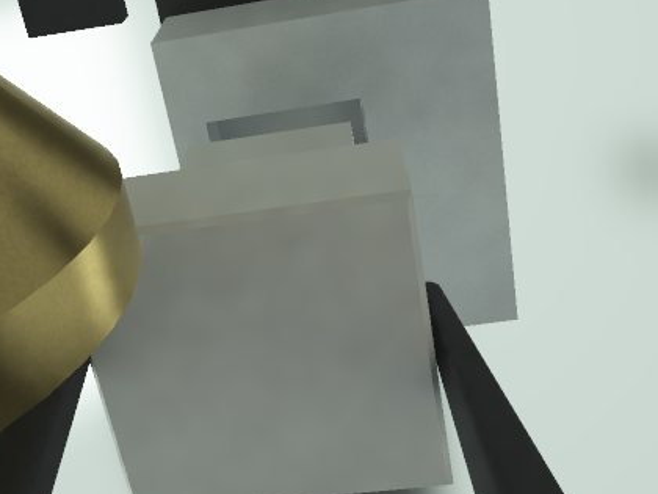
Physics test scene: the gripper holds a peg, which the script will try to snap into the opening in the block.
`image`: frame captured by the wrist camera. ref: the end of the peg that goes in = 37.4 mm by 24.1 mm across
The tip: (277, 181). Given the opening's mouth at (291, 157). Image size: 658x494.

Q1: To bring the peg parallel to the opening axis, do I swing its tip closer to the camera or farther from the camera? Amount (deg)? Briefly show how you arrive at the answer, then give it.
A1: Tip at (277, 181)
50 mm back along its center line: (265, 318)
If it were straight, that would be at (274, 322)
The difference has a component of 3.7 px closer to the camera
At about 5.03 px/mm, that's 3.7 / 5.03 = 0.7 mm
Its back end leans asin(0.7 / 50) = 1° that way, so its tip points farther from the camera
Answer: closer, 1 degree

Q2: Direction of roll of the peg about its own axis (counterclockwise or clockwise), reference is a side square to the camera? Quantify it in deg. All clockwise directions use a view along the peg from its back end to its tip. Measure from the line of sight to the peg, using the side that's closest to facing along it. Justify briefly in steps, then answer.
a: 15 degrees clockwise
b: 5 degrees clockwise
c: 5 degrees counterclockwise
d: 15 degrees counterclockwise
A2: Across its tip, its midline runs from (199, 192) to (358, 169)
Square to the camera, that would run from (197, 173) to (358, 189)
So it's rolled about 15° counterclockwise
Answer: d

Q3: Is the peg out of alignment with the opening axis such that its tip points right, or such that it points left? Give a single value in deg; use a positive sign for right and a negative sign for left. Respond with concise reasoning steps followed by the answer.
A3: Tip at (277, 181)
50 mm back along its center line: (265, 318)
If it were straight, that would be at (274, 322)
The difference has a component of 9.3 px left
At about 6.0 px/mm, that's 9.3 / 6.0 = 1.6 mm
Its back end leans asin(1.6 / 50) = 2° that way, so its tip points right
Answer: 2

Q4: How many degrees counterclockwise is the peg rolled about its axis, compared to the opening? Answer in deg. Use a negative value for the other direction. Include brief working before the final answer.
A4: Across its tip, its midline runs from (199, 192) to (358, 169)
Matched to the opening, that would run from (199, 191) to (358, 170)
So it's rolled about 0°
Answer: 0

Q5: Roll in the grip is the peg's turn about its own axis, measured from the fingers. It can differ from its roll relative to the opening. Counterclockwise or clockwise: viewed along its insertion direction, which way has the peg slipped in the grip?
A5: It has slipped counterclockwise in the grip.
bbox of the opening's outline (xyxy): [205, 98, 375, 213]
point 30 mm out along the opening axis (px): (292, 219)
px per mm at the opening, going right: 4.0
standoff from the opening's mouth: 16.6 mm
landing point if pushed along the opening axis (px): (278, 150)
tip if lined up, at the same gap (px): (292, 189)
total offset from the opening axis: 3.9 mm
